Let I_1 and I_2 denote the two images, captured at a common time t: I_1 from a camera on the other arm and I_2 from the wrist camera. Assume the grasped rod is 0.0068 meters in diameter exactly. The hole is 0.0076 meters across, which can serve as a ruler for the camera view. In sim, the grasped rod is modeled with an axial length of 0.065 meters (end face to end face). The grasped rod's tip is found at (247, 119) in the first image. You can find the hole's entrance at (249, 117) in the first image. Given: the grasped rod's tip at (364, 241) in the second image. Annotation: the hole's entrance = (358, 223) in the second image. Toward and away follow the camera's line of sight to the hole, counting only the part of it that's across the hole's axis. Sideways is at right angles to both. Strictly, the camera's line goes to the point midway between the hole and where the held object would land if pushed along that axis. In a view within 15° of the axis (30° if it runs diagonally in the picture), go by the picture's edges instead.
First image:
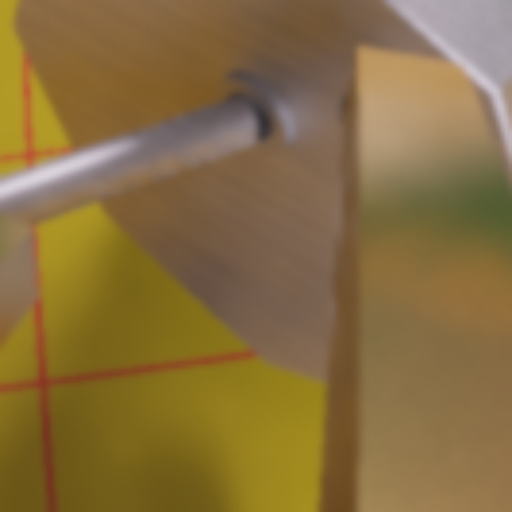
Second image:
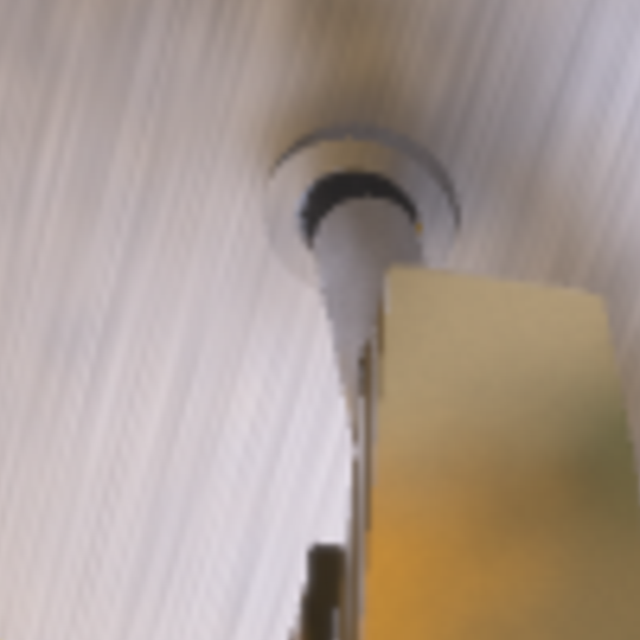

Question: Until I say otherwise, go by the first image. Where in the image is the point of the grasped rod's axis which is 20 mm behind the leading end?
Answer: (120, 165)
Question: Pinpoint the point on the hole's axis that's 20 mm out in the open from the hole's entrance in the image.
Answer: (151, 209)
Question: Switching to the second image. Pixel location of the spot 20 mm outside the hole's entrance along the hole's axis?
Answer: (294, 402)
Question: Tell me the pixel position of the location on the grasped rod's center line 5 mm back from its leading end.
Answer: (372, 269)
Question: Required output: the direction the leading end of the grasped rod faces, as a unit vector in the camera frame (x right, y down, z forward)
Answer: [-0.08, -0.26, 0.96]
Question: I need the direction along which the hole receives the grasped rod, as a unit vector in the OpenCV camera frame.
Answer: [0.20, -0.45, 0.87]
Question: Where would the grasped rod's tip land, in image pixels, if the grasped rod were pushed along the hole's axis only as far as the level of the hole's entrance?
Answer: (367, 232)
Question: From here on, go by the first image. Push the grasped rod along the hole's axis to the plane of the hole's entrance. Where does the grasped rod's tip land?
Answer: (251, 115)
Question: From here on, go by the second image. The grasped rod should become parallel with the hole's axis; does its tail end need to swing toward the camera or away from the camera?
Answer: away
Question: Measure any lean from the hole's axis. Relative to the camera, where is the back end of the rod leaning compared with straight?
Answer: Toward the camera
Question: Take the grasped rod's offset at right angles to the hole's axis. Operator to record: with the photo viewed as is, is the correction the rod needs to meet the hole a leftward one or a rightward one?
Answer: Leftward
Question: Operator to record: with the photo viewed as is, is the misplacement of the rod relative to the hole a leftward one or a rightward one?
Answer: Rightward
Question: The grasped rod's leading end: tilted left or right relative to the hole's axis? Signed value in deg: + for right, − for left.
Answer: -12
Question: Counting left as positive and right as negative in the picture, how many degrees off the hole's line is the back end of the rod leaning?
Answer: -12°
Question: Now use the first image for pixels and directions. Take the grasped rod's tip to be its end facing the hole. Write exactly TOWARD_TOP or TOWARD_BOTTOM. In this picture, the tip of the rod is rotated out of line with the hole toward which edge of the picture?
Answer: TOWARD_BOTTOM
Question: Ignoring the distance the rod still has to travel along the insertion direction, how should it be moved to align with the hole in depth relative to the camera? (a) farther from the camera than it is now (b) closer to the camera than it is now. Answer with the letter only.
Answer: a
